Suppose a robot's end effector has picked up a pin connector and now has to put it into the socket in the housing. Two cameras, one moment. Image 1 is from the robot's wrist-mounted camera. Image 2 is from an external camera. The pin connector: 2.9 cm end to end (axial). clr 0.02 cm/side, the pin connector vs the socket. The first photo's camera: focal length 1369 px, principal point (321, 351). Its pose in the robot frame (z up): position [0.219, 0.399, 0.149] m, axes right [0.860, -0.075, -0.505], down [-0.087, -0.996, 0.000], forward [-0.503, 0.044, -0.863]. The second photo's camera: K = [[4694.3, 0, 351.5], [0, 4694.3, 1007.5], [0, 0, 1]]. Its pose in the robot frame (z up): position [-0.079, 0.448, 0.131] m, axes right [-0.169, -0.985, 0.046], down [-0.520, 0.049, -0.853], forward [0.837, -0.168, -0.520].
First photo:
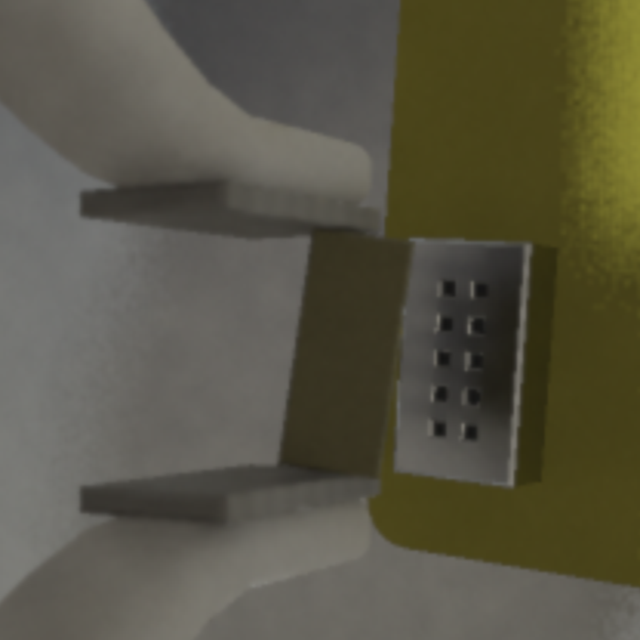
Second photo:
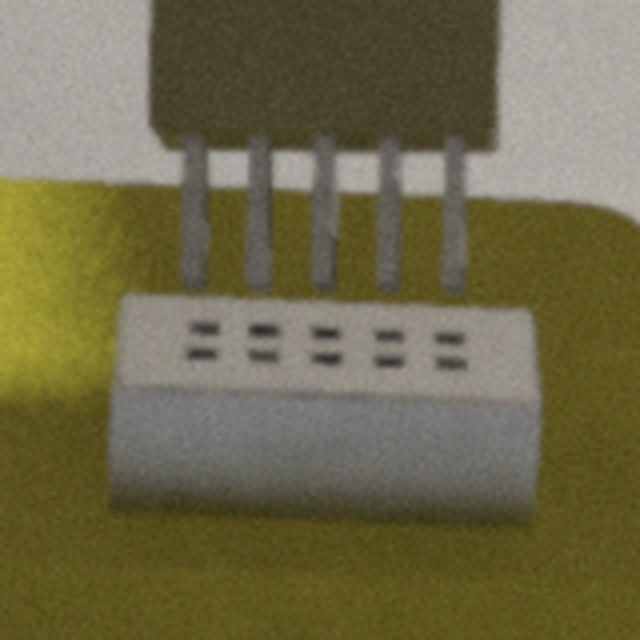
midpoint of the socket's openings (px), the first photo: (458, 360)
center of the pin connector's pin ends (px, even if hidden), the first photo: (346, 348)
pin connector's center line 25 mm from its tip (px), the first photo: (346, 352)
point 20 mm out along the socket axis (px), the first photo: (361, 361)
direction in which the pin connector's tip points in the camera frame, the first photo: [0.02, -0.01, 1.00]
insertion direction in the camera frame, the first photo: [0.50, 0.00, 0.86]
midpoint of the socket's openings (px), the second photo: (326, 345)
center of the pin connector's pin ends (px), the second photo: (323, 287)
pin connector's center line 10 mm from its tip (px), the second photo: (326, 100)
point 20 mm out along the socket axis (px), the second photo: (342, 3)
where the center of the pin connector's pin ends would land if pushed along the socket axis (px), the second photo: (318, 409)
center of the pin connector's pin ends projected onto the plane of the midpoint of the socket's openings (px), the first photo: (380, 348)

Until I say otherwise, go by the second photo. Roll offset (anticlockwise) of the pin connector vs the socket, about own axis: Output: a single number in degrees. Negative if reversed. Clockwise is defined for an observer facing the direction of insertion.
-4

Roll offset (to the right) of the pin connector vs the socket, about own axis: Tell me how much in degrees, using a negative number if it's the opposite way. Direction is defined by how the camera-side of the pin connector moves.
-4

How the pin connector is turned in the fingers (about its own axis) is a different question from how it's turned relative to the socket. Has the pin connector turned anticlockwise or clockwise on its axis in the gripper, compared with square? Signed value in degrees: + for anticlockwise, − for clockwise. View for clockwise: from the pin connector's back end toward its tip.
-9

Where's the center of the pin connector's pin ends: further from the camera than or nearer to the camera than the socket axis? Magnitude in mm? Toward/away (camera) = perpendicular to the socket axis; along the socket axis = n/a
nearer, 8.8 mm

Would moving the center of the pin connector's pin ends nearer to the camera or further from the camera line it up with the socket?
further

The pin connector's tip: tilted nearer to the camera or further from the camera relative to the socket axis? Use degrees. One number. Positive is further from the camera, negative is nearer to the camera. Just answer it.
-29

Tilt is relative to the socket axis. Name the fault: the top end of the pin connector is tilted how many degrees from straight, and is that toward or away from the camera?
29 degrees away from the camera

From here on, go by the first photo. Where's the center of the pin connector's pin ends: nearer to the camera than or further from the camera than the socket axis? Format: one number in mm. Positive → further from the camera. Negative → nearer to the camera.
8.7

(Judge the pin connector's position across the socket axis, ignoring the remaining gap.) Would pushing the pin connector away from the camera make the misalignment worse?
Yes
